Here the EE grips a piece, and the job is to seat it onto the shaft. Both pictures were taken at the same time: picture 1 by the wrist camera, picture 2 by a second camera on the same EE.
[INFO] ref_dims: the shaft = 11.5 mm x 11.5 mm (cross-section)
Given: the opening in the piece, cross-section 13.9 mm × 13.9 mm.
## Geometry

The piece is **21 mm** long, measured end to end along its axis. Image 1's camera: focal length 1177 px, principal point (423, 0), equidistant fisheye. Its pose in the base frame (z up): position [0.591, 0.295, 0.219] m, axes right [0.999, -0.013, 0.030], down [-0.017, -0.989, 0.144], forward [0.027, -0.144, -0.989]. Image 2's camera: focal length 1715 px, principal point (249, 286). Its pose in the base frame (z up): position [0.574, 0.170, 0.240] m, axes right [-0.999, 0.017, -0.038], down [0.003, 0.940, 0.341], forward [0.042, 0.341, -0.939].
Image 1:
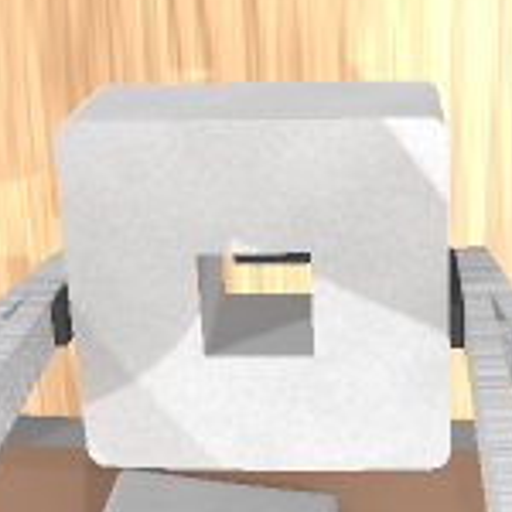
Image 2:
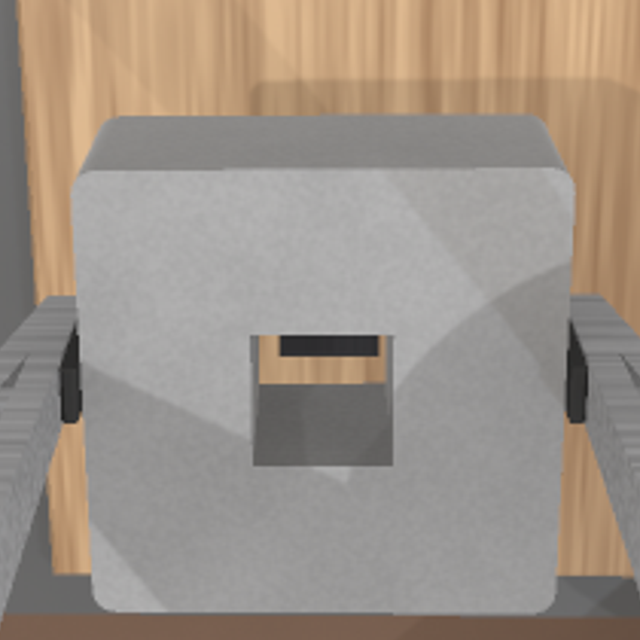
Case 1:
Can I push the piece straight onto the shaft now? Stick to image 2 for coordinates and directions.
Yes. It's lined up and straight, so slide it straight on.
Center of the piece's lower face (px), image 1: (271, 247)
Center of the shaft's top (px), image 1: (269, 229)
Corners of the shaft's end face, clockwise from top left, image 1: (234, 197), (301, 197), (304, 260), (238, 260)
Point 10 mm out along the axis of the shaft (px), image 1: (262, 253)
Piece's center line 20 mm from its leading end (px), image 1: (256, 303)
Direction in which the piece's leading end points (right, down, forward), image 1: [-0.03, -0.15, 0.99]
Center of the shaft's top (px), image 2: (328, 312)
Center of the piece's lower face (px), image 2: (321, 324)
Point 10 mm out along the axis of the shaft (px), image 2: (329, 345)
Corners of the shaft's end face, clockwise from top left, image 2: (285, 272), (371, 271), (371, 352), (286, 352)
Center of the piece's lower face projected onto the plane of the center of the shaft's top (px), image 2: (321, 306)
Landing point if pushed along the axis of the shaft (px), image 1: (275, 233)
